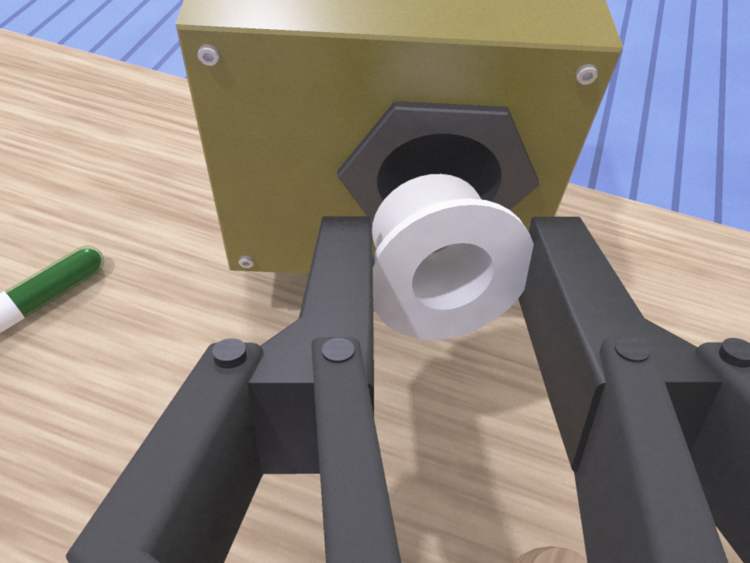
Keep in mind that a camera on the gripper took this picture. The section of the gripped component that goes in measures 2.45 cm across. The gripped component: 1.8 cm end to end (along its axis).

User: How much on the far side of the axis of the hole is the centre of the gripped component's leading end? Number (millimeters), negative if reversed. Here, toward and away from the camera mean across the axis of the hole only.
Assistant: -2
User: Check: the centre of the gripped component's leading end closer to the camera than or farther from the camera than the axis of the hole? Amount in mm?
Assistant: Closer, 2 mm
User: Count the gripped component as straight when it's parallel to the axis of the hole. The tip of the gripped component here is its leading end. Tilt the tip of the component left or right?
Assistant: Right
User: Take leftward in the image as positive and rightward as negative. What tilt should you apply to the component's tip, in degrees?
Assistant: -14°
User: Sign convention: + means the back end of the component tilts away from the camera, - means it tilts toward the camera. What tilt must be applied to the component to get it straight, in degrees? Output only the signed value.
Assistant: +12
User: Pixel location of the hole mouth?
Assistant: [438, 182]
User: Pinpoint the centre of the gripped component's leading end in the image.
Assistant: [428, 224]
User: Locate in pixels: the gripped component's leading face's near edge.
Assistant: [421, 176]
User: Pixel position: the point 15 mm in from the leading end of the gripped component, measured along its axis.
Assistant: [448, 267]
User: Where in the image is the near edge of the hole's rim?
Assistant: [436, 133]
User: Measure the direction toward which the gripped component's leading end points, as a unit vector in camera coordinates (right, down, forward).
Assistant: [-0.20, -0.63, 0.75]
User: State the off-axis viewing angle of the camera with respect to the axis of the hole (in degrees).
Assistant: 45°
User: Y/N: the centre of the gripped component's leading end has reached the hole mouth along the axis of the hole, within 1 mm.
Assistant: No
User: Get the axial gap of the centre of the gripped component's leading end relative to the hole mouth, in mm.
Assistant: 14 mm
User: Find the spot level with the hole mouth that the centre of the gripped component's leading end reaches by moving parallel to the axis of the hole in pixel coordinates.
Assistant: [425, 177]
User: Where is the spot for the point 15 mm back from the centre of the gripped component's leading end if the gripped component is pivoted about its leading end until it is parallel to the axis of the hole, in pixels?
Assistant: [430, 280]
